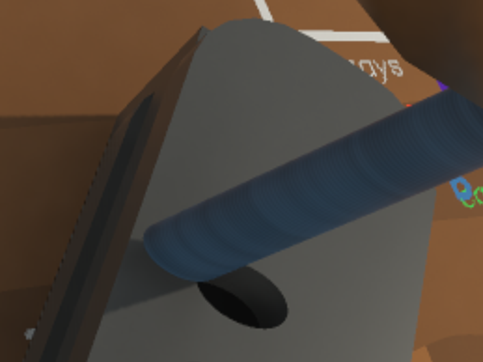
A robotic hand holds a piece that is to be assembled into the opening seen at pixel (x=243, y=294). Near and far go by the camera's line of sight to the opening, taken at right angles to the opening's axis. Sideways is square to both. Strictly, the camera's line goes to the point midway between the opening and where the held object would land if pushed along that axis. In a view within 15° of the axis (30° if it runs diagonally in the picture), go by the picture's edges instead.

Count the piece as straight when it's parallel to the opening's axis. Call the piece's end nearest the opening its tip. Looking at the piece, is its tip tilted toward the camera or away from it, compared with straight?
toward
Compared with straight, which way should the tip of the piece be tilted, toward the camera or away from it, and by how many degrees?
Away from the camera, 3°
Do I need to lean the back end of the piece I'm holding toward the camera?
Yes.
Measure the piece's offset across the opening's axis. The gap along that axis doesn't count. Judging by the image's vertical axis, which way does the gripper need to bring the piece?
Down
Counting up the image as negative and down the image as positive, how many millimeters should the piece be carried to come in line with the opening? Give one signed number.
+9.5 mm
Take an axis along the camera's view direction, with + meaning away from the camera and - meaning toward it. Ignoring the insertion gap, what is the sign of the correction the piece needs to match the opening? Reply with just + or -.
+
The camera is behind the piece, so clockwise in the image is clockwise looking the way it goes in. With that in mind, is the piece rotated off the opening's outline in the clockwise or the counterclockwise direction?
It's rotated off in the counterclockwise direction.
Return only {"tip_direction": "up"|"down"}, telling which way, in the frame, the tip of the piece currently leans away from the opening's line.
{"tip_direction": "up"}
